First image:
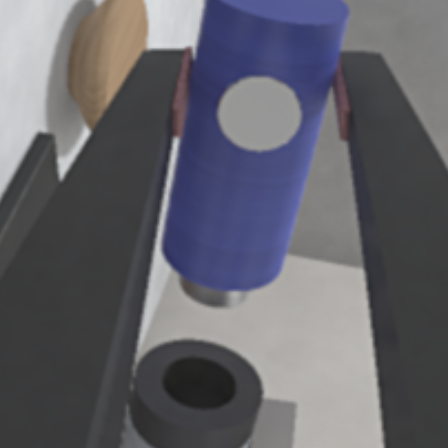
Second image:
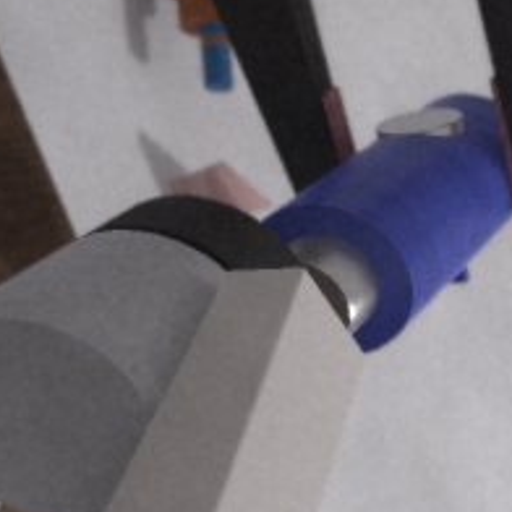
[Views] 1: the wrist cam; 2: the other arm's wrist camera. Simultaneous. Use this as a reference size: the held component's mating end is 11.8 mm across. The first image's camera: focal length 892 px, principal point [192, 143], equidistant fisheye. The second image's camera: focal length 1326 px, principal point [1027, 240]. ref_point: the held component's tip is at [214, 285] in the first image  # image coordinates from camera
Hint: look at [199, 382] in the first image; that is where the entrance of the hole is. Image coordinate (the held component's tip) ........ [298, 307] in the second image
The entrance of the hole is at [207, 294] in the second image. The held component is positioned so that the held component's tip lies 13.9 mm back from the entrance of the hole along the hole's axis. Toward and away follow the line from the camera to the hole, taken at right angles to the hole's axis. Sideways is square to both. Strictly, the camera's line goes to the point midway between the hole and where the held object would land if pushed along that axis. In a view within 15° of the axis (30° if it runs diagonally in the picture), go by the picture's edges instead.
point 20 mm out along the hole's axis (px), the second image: [309, 217]
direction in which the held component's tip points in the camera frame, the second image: [-0.01, 0.39, -0.92]
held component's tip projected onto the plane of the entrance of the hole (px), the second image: [227, 368]
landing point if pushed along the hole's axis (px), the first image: [200, 349]

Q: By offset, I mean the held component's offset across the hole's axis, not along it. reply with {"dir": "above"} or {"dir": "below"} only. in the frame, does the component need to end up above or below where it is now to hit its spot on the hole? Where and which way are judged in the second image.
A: {"dir": "above"}

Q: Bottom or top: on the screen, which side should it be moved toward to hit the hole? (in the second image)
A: top

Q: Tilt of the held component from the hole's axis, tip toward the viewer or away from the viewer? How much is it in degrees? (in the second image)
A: 0°
